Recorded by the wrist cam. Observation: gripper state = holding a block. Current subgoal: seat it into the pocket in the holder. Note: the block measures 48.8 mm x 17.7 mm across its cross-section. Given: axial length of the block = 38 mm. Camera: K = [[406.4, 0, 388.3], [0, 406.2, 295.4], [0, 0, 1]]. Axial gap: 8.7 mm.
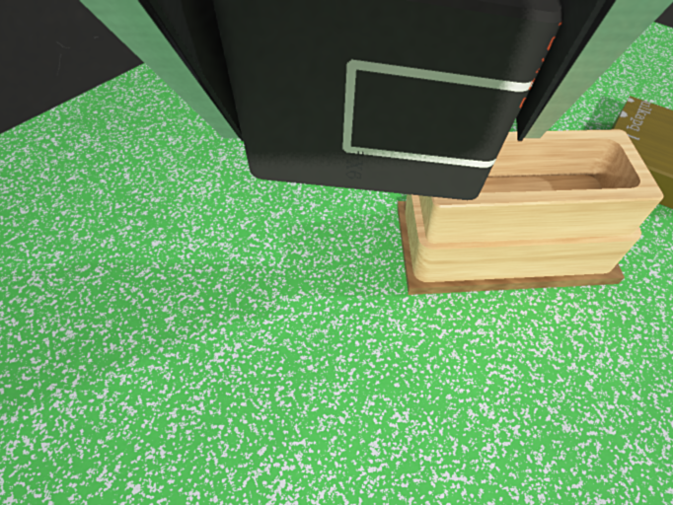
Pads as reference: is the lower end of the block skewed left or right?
left

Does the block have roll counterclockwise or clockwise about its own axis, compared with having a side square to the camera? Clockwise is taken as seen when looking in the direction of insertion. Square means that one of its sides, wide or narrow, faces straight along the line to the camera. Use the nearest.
counterclockwise

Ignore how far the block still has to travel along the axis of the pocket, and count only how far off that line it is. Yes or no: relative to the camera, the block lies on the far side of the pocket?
No

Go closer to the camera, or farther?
Farther.

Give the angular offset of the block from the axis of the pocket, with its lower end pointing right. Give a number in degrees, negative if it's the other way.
-6

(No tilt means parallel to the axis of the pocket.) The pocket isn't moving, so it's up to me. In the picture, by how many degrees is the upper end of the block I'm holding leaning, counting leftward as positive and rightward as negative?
-6°

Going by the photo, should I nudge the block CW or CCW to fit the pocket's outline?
Nudge it 5° CCW.

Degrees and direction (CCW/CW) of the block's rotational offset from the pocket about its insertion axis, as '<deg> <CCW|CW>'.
5 CW

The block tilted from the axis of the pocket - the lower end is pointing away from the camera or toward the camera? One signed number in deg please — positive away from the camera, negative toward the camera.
1

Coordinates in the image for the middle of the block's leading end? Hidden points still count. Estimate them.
(368, 162)

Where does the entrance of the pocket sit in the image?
(537, 164)

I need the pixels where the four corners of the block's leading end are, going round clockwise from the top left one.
(264, 125), (468, 149), (475, 201), (252, 178)

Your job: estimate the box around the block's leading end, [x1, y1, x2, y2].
[252, 125, 475, 201]

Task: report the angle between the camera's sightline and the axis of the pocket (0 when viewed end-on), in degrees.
53 degrees

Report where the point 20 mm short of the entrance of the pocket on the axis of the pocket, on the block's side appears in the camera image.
(570, 90)

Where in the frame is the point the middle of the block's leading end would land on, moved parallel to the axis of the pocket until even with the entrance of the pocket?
(368, 192)

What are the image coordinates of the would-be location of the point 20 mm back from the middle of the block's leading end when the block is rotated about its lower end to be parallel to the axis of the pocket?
(368, 72)

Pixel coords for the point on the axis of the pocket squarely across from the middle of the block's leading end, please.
(550, 135)
